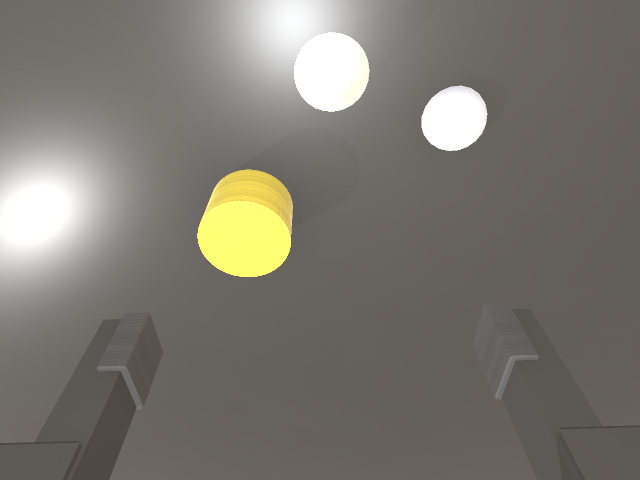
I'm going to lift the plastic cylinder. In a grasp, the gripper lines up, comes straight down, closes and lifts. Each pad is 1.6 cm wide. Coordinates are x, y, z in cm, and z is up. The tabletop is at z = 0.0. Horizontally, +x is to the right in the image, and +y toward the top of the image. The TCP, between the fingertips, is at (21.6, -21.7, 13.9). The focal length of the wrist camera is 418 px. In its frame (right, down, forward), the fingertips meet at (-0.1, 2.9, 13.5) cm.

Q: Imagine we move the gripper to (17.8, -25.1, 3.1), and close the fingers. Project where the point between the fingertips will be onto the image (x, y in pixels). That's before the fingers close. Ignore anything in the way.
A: (248, 233)

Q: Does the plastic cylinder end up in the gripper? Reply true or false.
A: true

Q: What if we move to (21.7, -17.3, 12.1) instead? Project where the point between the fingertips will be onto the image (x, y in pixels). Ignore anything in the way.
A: (321, 179)

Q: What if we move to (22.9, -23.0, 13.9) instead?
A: (355, 354)

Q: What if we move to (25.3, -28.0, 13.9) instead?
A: (409, 436)

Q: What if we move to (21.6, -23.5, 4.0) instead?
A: (315, 217)

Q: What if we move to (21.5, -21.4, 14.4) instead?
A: (315, 332)

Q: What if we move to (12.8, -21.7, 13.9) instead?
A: (42, 333)

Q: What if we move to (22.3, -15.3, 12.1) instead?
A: (343, 111)

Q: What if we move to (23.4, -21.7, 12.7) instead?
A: (368, 303)
